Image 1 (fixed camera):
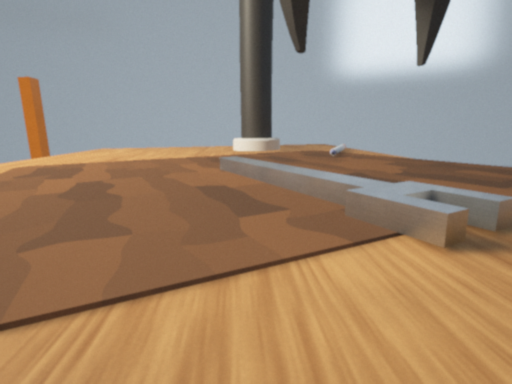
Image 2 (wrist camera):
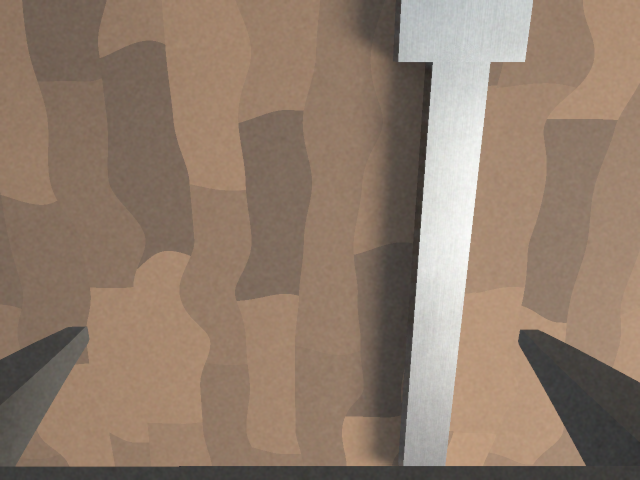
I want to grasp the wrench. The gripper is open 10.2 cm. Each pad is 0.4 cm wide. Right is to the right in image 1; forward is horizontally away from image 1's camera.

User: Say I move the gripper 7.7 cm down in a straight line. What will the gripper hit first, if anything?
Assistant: The wrench
